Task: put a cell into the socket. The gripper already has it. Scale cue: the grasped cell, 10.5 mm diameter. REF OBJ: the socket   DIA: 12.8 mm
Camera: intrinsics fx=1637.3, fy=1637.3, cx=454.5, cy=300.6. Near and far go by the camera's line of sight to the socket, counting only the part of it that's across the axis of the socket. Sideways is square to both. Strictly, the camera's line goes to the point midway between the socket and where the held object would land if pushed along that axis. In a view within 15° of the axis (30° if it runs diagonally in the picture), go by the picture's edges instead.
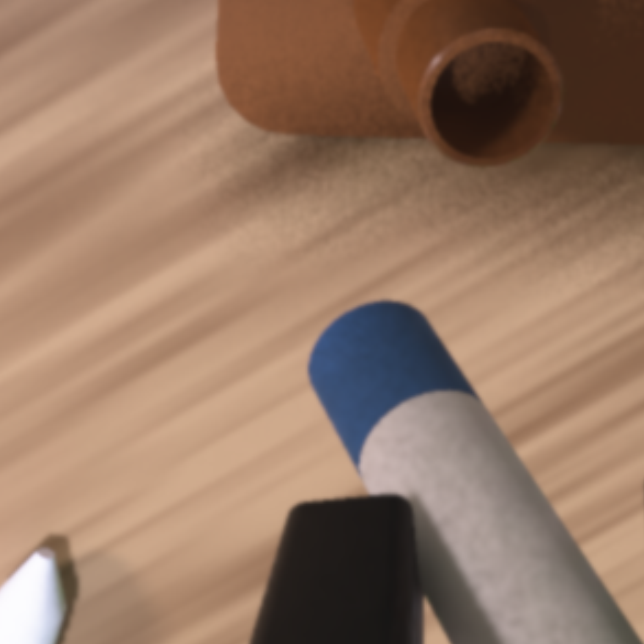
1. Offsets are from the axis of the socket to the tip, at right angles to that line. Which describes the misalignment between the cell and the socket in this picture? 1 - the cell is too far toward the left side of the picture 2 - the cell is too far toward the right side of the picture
1
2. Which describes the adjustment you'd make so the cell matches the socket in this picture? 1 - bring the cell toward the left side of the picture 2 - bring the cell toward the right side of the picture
2
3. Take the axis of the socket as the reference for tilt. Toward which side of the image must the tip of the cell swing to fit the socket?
Right
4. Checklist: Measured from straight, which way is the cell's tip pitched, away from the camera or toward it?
The tip is pitched 9° toward the camera.
